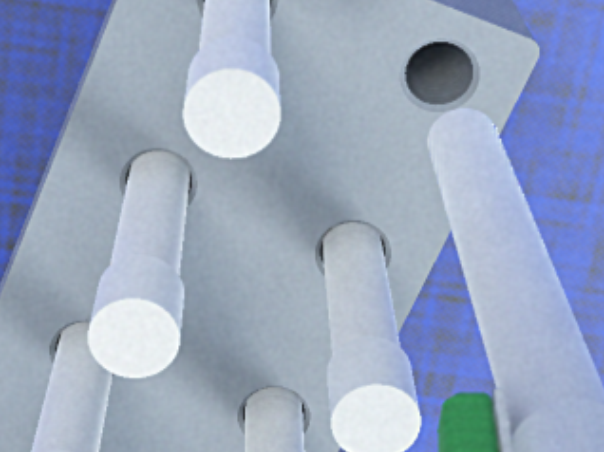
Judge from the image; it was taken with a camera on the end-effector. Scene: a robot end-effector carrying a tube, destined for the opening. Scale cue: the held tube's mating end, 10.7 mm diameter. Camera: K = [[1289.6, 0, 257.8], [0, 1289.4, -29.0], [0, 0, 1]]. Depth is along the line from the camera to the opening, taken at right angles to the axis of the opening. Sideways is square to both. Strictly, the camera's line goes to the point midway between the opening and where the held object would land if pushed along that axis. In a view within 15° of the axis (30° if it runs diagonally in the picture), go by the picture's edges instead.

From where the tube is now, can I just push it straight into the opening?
Yes. It's lined up and straight, so guide it straight in.
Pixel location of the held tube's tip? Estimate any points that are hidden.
(461, 137)
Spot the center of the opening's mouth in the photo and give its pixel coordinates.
(439, 75)
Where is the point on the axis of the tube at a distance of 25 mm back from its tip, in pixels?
(489, 218)
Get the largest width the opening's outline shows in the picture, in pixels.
69
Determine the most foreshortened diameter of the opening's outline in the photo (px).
63
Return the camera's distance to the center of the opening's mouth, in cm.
22.2 cm
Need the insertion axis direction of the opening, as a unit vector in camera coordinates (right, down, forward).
[0.00, -0.31, 0.95]
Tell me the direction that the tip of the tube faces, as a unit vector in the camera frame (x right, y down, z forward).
[0.00, -0.31, 0.95]
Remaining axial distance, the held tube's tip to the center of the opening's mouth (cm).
2.46 cm
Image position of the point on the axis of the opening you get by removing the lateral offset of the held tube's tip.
(461, 137)
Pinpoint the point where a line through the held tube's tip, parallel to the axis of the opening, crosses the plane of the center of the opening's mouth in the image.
(440, 75)
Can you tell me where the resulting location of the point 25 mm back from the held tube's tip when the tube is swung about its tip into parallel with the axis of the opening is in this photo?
(489, 218)
